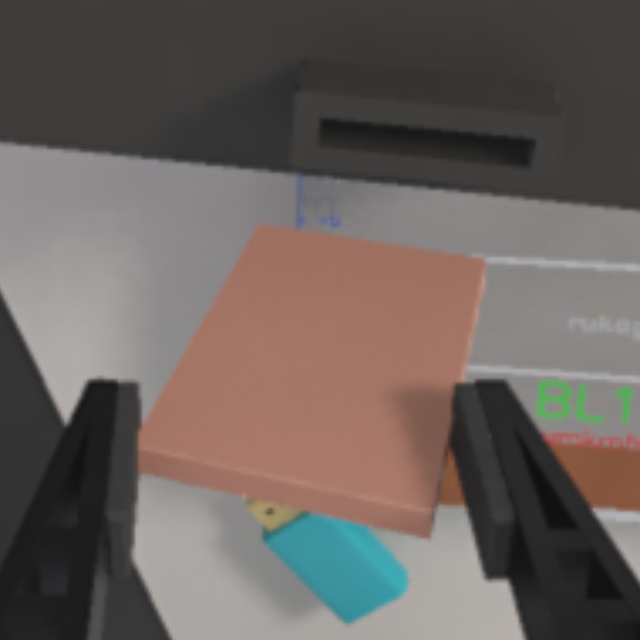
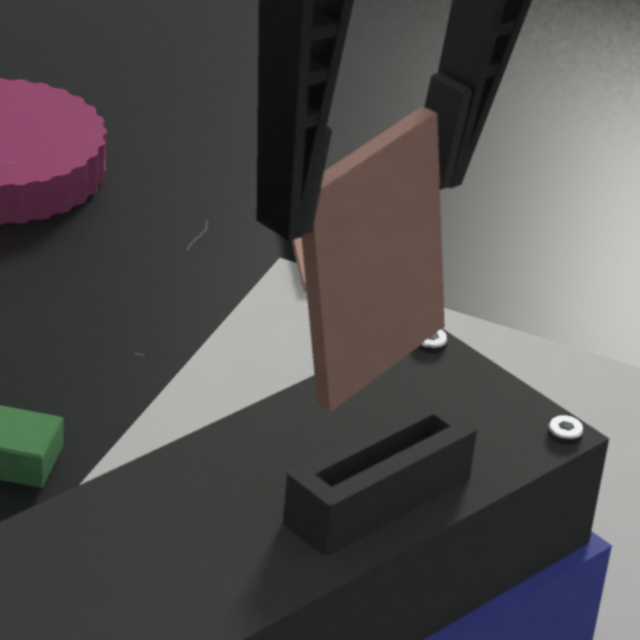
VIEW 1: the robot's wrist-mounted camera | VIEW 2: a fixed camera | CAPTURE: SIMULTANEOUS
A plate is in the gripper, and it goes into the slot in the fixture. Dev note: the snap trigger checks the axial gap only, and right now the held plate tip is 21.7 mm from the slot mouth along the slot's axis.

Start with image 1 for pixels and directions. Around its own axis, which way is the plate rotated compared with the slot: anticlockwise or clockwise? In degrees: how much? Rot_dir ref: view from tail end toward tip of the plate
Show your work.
Across its tip, its midline runs from (259, 233) to (485, 269)
Matched to the slot, that would run from (259, 228) to (485, 275)
So it's rolled about 3° anticlockwise
So: anticlockwise, 3°

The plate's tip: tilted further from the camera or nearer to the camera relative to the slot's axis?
further

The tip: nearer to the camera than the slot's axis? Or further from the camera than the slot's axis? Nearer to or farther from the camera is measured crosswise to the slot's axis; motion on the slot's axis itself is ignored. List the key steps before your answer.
Image 1: tip at (369, 251), slot at (424, 142)
Image 2: tip at (382, 365), slot at (383, 449)
Let g be the gap along the axis, d the offset away from image 1's camera, and s the offset to the right in image 1
s ≈ -6.8 mm
In image 1 it looks 11.7 mm out along the axis: 0.44 g + 0.9 d + 0.04 s = 11.7
In image 2 it looks 12.8 mm out along the axis: 0.79 g - 0.35 d + 0.5 s = 12.8
Solving: g = 21.7 mm, d = 2.7 mm
So: further

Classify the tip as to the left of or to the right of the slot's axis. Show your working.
Tip at (369, 251), slot at (424, 142)
Gap along the axis ≈ 21.7 mm
Pushed straight in, it lands at (370, 161)
Its miss has a component of 54.5 px to the left
Scale that way ≈ 7.99 px/mm
Offset = 54.5 / 7.99 = 6.8 mm
So: left

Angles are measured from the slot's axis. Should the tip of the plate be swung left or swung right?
It should be swung left.

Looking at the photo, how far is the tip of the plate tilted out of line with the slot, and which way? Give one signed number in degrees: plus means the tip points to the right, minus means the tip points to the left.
10°
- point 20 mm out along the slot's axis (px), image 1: (430, 223)
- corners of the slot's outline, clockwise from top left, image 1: (320, 117), (535, 139), (531, 168), (317, 146)
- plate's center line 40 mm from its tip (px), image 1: (278, 483)
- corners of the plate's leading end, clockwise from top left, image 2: (316, 404), (431, 319), (445, 327), (330, 412)
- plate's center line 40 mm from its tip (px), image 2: (368, 155)
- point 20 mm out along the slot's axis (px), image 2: (395, 349)
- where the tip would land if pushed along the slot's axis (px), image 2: (369, 475)
